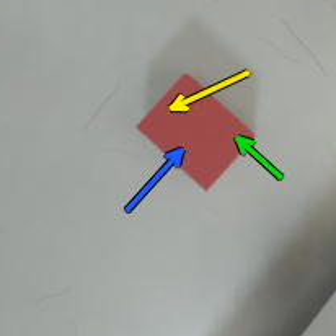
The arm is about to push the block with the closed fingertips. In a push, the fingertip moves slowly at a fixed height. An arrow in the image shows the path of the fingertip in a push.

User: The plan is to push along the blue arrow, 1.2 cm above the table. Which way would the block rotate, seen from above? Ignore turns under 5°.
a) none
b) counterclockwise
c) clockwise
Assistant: a
